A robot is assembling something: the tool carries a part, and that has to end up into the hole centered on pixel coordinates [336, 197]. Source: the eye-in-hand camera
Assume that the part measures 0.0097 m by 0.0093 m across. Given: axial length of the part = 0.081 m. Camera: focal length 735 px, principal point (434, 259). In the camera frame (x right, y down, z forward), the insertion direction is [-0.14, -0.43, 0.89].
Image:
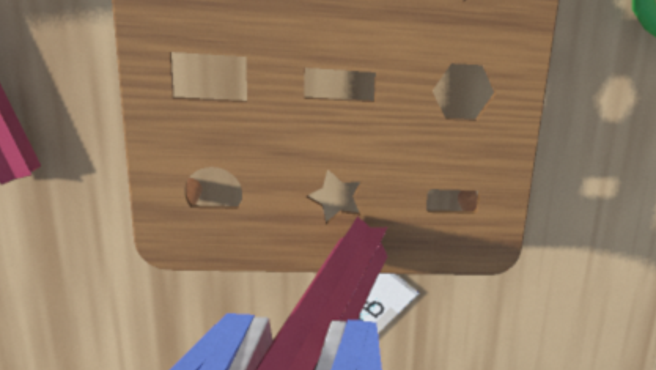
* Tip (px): (366, 240)
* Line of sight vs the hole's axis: 21°
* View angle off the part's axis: 25°
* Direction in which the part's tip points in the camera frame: [0.13, -0.39, 0.91]
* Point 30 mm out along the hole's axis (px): (340, 268)
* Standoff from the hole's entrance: 1 mm
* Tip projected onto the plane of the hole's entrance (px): (366, 237)
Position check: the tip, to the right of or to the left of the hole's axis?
Right
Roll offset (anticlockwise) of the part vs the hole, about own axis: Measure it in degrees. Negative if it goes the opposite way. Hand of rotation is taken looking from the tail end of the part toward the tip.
4
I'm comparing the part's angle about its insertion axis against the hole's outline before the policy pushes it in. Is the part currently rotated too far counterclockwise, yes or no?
Yes.
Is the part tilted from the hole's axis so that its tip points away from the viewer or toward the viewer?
Away
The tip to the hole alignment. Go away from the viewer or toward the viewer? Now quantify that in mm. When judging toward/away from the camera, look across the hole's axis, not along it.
Toward, 9 mm
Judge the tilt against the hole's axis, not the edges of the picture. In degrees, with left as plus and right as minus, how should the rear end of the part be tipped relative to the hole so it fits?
-15°
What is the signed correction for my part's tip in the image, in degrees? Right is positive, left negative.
-15°
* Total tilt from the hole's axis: 15°
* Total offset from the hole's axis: 10 mm
